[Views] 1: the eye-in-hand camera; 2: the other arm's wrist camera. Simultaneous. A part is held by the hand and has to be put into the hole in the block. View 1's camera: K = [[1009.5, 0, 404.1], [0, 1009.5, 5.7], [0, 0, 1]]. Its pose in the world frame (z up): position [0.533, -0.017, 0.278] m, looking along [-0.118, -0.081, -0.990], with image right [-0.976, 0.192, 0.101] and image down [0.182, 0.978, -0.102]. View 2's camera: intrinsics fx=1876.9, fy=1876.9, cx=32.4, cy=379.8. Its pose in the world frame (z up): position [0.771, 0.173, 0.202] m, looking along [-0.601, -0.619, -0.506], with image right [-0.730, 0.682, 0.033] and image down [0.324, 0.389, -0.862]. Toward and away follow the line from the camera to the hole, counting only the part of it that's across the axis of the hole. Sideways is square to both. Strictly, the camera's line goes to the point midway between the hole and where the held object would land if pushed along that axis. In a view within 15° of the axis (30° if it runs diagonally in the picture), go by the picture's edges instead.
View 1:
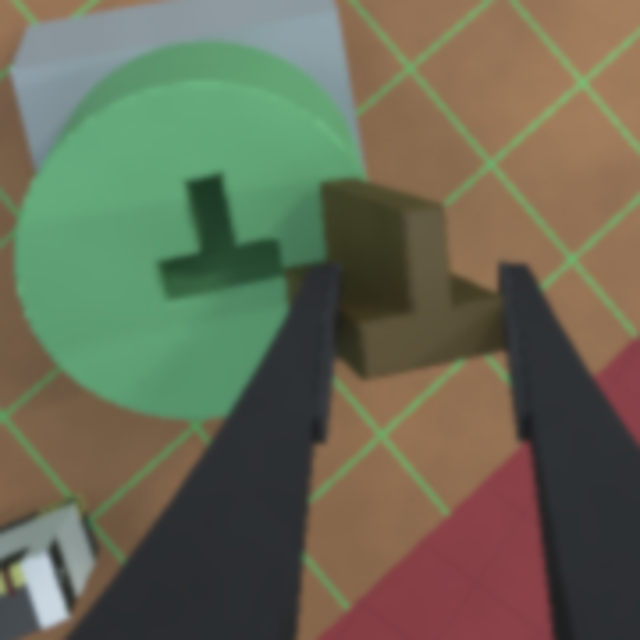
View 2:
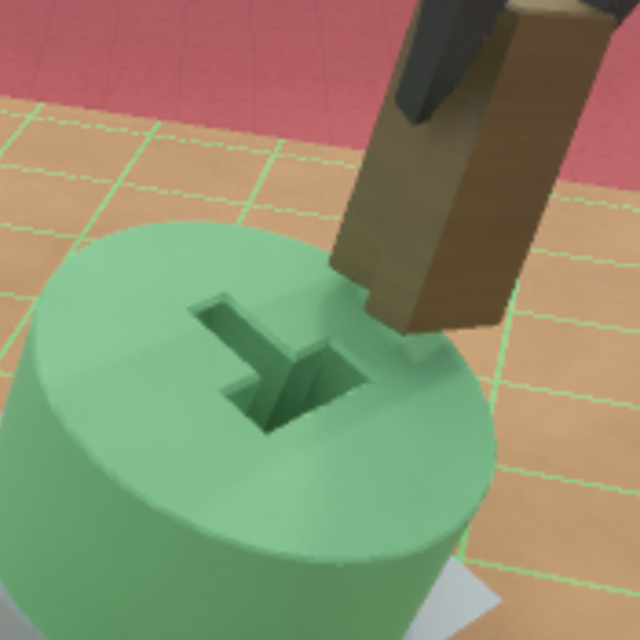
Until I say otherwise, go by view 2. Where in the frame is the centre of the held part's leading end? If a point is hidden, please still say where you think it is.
(395, 298)
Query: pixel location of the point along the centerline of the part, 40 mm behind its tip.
(475, 75)
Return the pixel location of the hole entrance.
(264, 352)
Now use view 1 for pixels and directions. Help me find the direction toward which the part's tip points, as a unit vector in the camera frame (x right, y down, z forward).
[-0.33, 0.07, 0.94]
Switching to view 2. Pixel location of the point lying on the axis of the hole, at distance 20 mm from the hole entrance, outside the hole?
(304, 260)
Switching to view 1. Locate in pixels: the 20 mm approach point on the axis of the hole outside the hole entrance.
(211, 277)
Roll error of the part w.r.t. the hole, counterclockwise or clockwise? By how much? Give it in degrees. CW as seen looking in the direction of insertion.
Clockwise, 7.1°
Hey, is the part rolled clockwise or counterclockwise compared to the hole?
Clockwise
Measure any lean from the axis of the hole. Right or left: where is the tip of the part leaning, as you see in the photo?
left
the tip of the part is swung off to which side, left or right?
left
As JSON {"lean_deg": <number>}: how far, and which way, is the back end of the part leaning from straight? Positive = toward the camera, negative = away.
{"lean_deg": 14.2}
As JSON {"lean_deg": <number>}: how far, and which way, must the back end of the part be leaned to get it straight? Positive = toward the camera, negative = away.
{"lean_deg": -14.2}
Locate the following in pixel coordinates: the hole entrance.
(214, 236)
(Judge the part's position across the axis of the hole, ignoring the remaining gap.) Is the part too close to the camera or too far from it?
Too far
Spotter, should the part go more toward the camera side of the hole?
Yes
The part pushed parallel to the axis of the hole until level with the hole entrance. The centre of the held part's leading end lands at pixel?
(338, 230)
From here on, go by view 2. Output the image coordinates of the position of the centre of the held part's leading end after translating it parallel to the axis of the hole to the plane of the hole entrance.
(384, 319)
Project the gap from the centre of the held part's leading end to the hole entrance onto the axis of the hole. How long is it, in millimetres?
5 mm
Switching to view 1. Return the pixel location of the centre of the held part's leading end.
(340, 239)
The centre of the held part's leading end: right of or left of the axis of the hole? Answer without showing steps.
Right
